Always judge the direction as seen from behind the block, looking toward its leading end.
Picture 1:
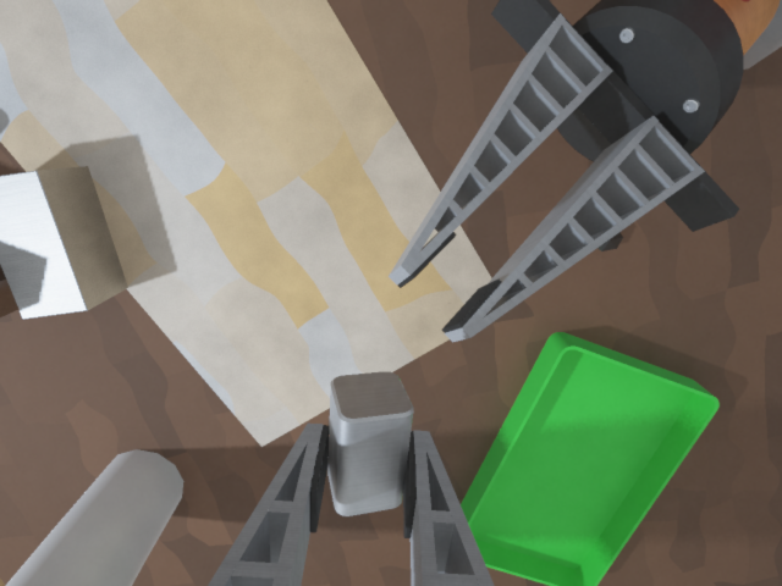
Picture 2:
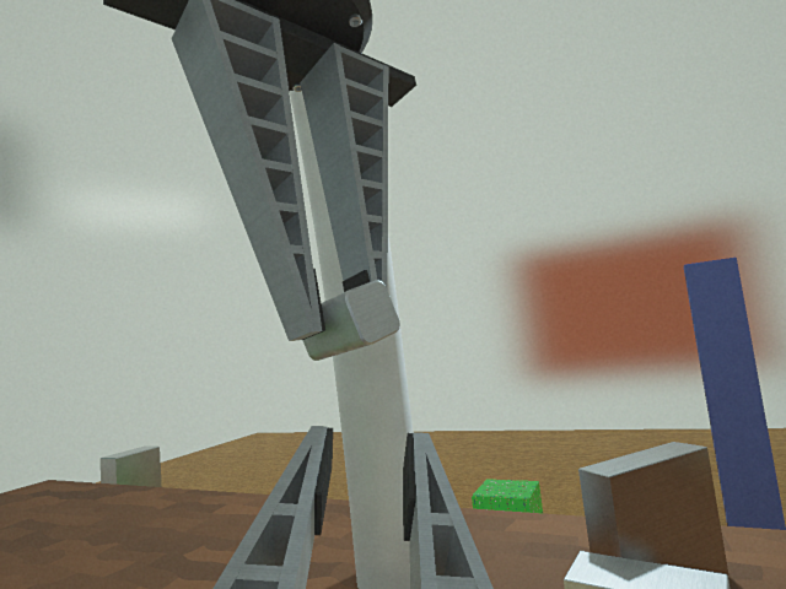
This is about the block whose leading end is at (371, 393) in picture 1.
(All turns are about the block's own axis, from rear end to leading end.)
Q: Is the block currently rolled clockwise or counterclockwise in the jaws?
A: Clockwise
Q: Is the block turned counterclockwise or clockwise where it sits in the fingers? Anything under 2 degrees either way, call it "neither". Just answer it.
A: Clockwise
